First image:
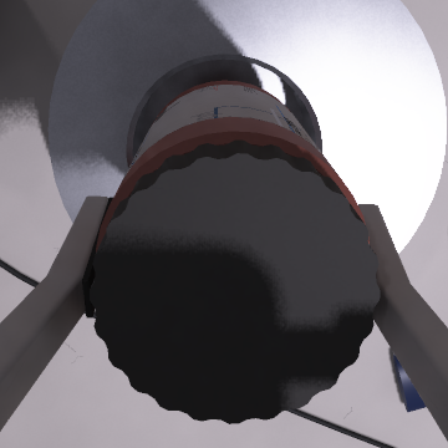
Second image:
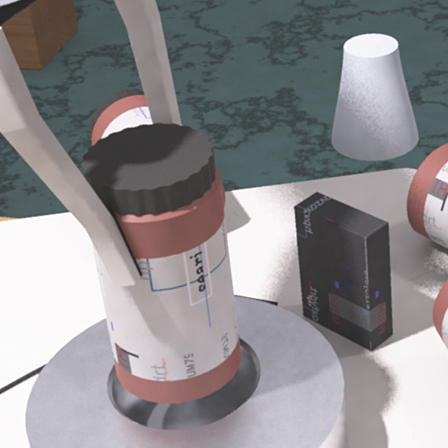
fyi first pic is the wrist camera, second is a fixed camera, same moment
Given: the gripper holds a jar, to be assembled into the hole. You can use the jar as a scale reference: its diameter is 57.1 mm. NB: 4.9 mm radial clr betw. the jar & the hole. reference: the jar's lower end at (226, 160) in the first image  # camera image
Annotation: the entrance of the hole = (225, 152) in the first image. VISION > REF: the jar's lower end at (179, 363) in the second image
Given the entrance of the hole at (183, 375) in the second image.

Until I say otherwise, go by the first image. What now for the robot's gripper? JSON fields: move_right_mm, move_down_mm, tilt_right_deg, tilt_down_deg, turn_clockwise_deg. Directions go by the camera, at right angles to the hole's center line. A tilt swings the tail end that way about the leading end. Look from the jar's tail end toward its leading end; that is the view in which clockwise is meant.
{"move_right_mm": 0.0, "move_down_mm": -1.4, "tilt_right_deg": 0, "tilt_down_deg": 0, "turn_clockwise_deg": 0}
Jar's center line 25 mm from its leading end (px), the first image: (227, 179)
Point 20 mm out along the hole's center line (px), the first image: (227, 165)
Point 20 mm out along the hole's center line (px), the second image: (178, 341)
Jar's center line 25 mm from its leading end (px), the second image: (172, 320)
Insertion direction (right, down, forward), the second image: [0.08, 0.86, 0.51]
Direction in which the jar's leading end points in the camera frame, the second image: [0.08, 0.86, 0.51]
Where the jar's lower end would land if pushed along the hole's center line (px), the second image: (181, 375)
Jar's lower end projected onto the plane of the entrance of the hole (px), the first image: (225, 156)
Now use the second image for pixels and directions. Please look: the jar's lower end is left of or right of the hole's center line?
Left
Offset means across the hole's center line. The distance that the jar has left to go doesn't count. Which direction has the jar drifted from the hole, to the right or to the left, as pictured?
It has drifted to the left.
